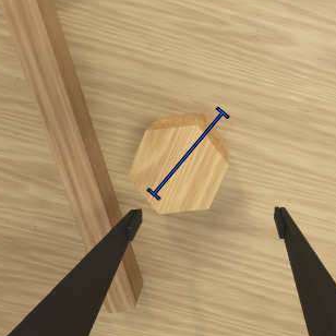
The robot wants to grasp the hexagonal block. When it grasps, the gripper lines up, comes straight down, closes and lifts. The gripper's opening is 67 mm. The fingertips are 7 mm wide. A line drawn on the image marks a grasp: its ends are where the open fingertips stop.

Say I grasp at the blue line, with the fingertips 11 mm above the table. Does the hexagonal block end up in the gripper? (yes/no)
yes
